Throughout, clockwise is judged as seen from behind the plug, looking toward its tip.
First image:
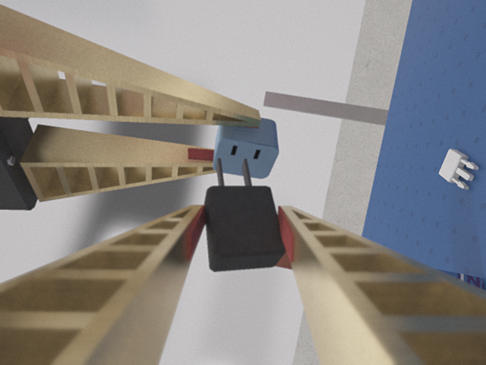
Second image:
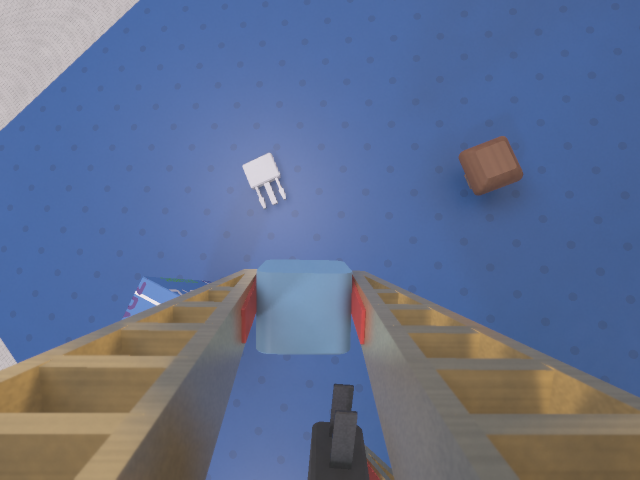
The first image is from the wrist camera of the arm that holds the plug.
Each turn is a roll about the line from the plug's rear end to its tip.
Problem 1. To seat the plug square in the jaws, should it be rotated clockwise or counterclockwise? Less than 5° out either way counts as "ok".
Counterclockwise

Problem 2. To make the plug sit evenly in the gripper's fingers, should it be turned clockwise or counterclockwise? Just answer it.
Counterclockwise
